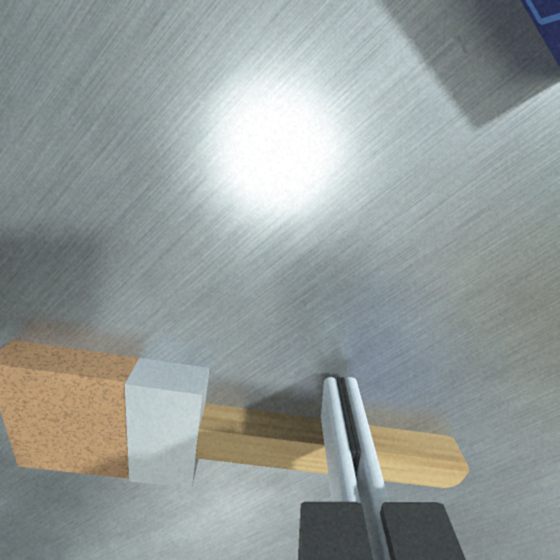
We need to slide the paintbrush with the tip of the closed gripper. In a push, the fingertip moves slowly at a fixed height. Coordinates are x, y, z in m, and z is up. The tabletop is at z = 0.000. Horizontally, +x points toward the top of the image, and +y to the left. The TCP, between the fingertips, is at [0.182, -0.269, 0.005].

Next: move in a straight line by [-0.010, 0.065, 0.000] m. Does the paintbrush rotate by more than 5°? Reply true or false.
false

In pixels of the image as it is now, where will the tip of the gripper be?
[170, 416]
